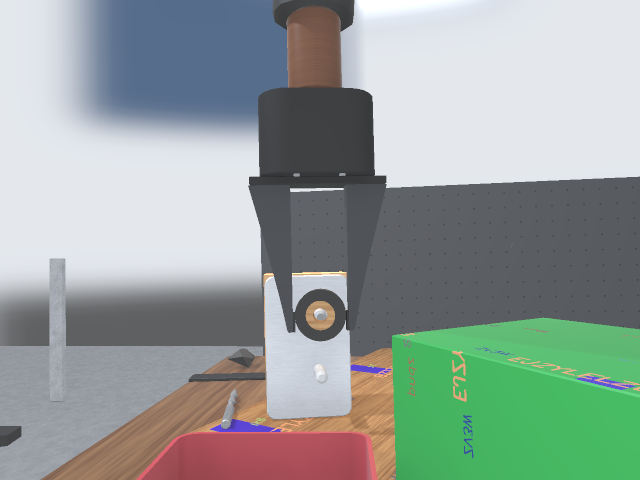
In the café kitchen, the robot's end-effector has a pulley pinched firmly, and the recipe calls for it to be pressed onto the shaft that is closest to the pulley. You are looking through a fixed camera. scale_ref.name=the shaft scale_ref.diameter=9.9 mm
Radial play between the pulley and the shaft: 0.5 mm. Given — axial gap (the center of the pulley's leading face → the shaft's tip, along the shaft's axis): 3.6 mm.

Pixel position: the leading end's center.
(321, 313)
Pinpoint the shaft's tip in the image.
(320, 317)
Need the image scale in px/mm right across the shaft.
1.2
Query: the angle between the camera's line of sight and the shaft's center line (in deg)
9°
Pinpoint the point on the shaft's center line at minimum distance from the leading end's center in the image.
(320, 317)
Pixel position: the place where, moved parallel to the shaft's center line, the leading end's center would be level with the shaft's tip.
(320, 312)
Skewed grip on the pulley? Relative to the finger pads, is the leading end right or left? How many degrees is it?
Right, 8°
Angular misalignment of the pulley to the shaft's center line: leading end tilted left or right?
Right
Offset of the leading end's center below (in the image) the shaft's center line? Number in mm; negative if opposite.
-3.3
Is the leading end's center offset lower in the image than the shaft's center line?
No
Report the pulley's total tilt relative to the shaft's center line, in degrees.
8°
